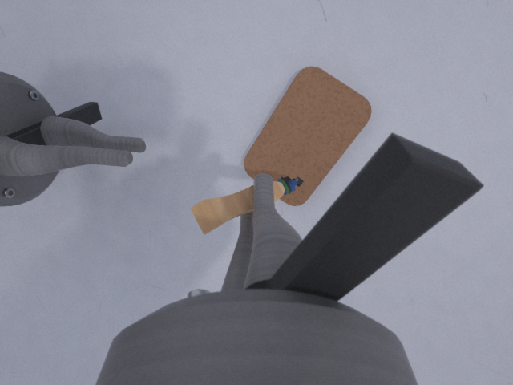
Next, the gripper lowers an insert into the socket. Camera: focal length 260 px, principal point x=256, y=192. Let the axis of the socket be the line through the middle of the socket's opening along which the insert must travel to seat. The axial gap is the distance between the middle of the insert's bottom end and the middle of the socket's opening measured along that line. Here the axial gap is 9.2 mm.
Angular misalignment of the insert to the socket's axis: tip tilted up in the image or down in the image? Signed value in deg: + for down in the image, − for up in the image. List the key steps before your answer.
Tip at x=293, y=182
50 mm back along its center line: x=252, y=198
If it were straight, that would be at x=272, y=204
The difference has a component of 4.1 px up in the image
At about 2.48 px/mm, that's 4.1 / 2.48 = 1.7 mm
Its rear end leans asin(1.7 / 50) = 2° that way, so its tip points down in the image
So: 2
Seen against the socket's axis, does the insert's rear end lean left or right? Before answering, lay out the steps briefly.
Tip at x=293, y=182
50 mm back along its center line: x=252, y=198
If it were straight, that would be at x=272, y=204
The difference has a component of 19.7 px left
At about 2.46 px/mm, that's 19.7 / 2.46 = 8.0 mm
Its rear end leans asin(8.0 / 50) = 9° that way, so its tip points right
So: left
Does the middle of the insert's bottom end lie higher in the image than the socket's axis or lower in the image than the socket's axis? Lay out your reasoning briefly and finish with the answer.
Tip at x=293, y=182, socket at x=298, y=181
Gap along the axis ≈ 9.2 mm
Pushed straight in, it lands at x=296, y=180
Its miss has a component of 1.6 px up in the image
Scale that way ≈ 1.65 px/mm
Offset = 1.6 / 1.65 = 1.0 mm
So: higher
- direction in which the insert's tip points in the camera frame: [0.45, -0.16, 0.88]
